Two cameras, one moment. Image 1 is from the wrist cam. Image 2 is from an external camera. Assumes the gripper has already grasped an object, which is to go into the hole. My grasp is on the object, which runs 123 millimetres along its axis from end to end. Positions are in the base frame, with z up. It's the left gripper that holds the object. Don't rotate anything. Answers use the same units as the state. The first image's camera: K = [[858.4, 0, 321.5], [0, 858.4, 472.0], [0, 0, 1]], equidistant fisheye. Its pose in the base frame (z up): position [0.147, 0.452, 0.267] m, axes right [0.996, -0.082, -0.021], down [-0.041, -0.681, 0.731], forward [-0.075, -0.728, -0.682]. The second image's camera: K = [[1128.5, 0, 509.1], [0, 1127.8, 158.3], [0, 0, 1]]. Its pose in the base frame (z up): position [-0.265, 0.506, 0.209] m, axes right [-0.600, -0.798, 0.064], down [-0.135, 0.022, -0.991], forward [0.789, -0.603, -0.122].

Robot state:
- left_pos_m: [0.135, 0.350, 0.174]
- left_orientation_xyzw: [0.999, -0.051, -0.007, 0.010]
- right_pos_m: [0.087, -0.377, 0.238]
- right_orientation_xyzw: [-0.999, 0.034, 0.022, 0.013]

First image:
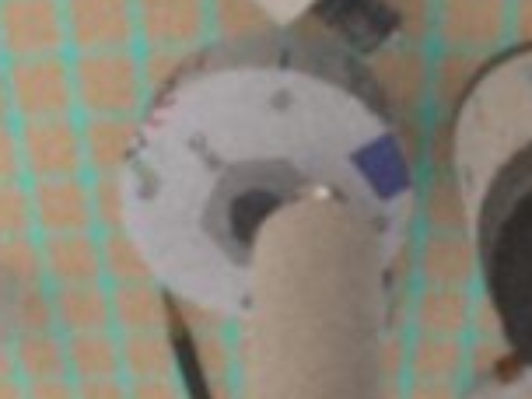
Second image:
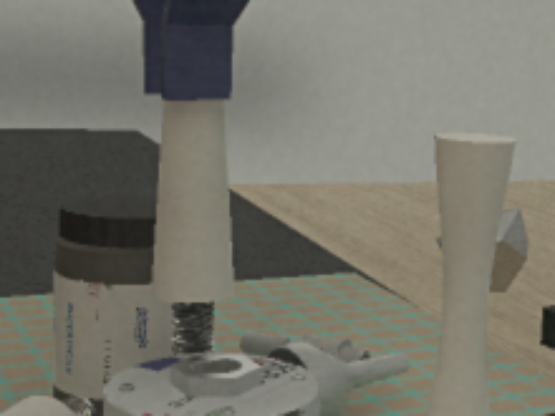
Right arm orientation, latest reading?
[-0.999, 0.034, 0.022, 0.013]
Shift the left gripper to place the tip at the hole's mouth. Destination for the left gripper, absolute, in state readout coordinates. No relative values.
[0.120, 0.347, 0.173]
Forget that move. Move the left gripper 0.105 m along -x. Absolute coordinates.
[0.030, 0.350, 0.174]
